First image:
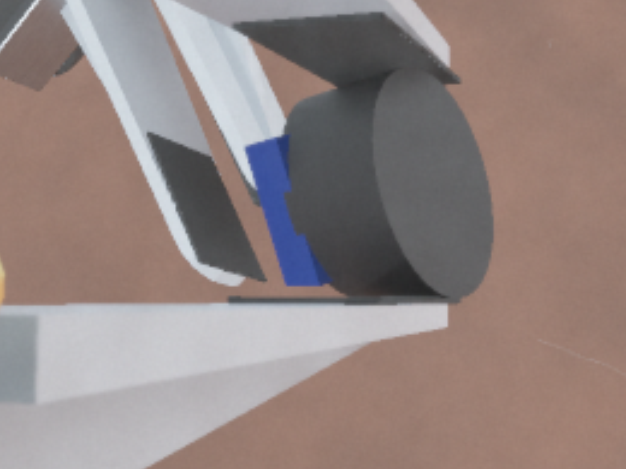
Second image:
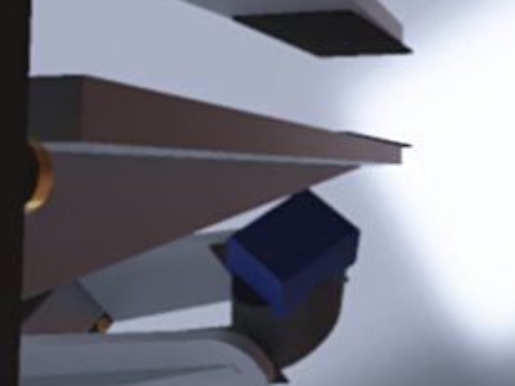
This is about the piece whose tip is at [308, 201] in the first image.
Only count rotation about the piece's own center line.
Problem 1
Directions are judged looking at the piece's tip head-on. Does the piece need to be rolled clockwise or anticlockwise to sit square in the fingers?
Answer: Anticlockwise

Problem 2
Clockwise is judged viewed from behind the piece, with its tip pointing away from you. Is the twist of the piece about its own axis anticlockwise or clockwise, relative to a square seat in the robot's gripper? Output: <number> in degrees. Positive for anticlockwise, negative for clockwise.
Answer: 20

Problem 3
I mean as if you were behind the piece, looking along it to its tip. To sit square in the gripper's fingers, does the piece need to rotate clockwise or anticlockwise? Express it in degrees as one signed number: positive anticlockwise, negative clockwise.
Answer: -20
